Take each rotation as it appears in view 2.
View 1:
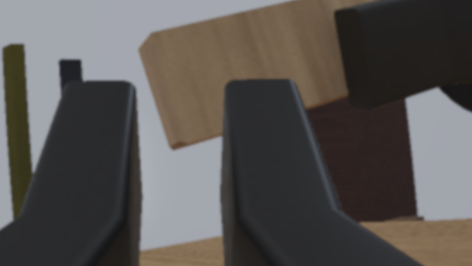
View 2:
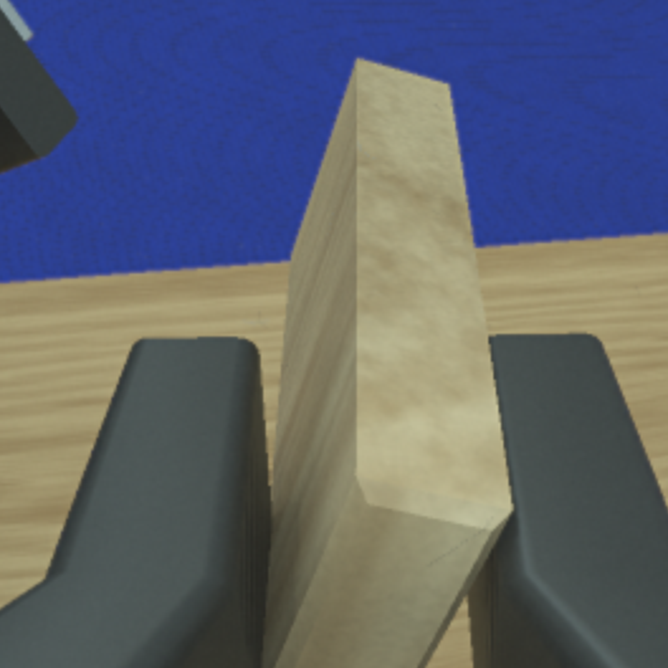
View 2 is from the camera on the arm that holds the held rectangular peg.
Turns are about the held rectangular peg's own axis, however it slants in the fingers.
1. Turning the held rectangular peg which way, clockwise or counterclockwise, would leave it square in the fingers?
Counterclockwise
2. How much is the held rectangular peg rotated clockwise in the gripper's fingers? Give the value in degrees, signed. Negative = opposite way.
+18
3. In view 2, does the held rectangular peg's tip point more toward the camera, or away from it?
Away
